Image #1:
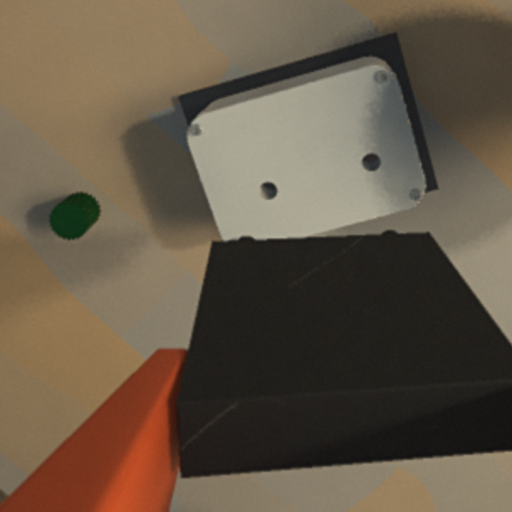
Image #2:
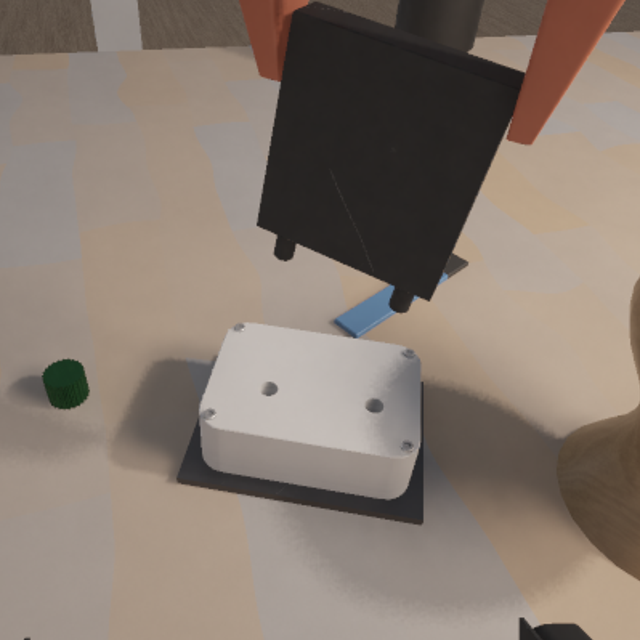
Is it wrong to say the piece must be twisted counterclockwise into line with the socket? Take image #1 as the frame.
No
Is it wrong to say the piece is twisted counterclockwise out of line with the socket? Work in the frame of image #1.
Yes
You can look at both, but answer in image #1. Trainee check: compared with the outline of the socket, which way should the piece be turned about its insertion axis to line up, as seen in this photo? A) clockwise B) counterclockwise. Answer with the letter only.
B
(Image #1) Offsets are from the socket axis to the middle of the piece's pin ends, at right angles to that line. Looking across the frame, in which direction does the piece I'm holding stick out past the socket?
To the right.
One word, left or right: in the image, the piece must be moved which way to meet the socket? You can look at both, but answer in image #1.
left
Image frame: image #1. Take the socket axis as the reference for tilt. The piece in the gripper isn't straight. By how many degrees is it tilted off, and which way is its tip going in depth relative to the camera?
3°, tip away from the camera
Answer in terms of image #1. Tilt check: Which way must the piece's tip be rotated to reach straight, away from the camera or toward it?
The tip must be rotated 3° toward the camera.
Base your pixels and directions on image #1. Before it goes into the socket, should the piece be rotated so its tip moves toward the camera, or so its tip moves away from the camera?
It should be rotated so its tip moves toward the camera.
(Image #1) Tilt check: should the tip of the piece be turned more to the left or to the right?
right
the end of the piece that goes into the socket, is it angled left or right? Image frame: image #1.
left
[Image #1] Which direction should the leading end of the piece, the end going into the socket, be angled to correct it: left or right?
right
